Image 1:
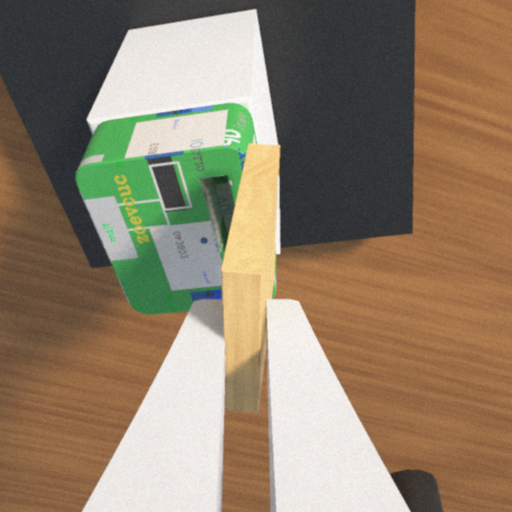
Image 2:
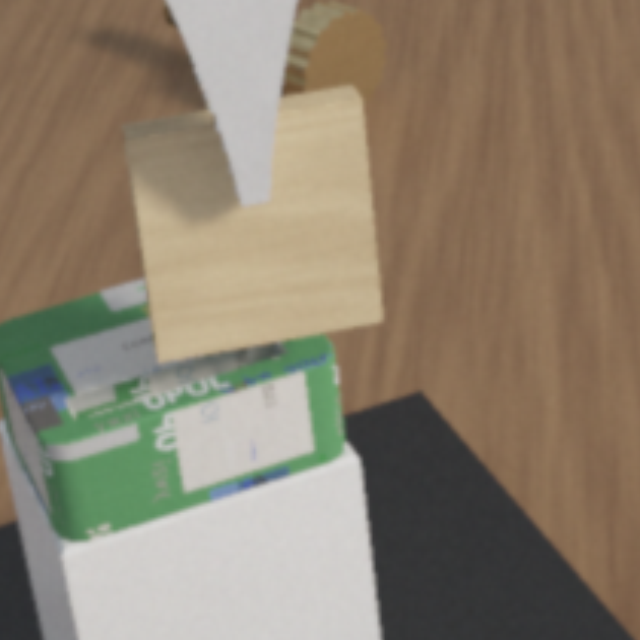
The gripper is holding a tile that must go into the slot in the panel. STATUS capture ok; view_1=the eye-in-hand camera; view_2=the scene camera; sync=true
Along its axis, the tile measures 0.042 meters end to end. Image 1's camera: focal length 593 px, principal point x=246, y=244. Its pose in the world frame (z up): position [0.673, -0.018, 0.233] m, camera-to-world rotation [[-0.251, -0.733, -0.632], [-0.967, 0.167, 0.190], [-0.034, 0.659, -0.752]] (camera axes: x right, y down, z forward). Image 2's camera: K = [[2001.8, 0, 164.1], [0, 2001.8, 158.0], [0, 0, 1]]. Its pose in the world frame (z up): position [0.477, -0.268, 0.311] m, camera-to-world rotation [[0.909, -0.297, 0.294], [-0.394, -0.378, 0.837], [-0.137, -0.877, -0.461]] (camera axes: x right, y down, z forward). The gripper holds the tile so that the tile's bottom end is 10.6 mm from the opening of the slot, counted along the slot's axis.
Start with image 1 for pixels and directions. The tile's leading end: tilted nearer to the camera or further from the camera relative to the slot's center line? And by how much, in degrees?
further, 1°

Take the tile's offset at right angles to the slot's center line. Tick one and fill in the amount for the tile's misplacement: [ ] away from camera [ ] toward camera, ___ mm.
Toward camera, 16.6 mm

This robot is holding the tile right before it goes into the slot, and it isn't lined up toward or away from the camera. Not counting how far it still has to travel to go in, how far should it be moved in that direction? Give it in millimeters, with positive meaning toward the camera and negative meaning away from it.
-16.6 mm

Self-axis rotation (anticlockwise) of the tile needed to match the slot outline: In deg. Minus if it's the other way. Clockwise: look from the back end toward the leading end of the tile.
10

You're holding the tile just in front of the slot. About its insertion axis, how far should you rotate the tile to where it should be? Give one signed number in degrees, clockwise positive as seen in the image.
-10°

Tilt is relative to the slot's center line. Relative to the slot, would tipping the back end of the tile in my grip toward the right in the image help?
Yes

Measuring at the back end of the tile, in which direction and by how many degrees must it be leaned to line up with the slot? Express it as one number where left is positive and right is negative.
-5°

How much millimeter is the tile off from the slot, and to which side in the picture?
8.4 mm to the right

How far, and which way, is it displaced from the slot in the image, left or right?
8.4 mm right
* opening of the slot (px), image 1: x=228, y=237
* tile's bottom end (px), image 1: x=262, y=215
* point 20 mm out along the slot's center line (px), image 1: x=223, y=290
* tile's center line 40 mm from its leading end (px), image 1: x=243, y=342
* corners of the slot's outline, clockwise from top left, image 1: x=199, y=179, x=227, y=176, x=253, y=287, x=229, y=289
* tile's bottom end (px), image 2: x=267, y=333
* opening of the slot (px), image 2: x=176, y=374
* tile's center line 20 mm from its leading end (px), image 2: x=255, y=230
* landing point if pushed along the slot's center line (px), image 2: x=274, y=384
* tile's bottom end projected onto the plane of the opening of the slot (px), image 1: x=263, y=189

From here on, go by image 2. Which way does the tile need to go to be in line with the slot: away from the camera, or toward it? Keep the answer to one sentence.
It needs to go away from the camera.

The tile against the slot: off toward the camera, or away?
toward the camera
